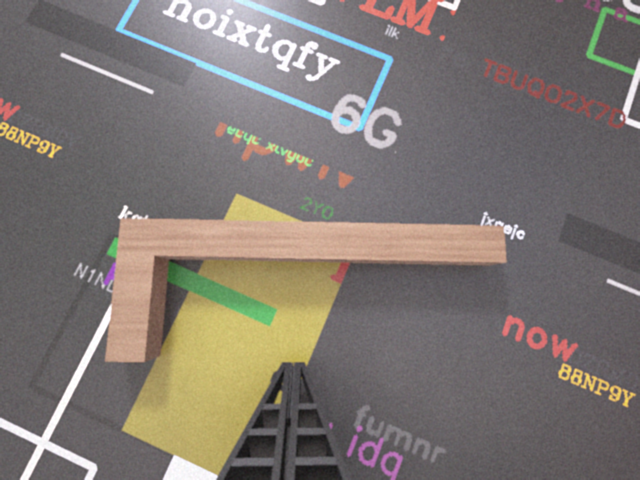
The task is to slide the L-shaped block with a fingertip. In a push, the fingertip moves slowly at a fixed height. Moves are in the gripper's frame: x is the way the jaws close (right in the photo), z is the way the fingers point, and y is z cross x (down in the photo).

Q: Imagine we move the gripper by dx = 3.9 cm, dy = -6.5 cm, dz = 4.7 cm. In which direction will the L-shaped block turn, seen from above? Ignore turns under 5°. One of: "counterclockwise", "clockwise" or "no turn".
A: counterclockwise
